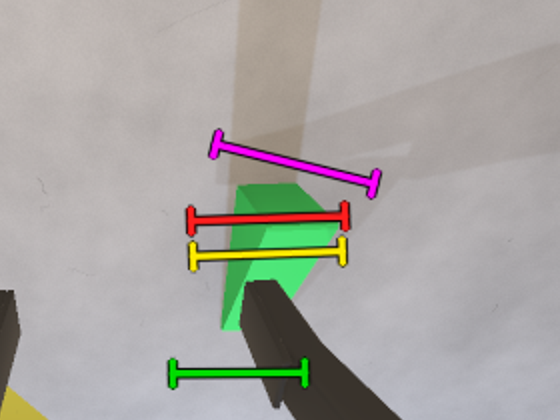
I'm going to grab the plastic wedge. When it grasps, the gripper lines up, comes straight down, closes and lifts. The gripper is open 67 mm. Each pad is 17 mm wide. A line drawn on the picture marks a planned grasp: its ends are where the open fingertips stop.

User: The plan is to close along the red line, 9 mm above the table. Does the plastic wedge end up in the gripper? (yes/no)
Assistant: yes
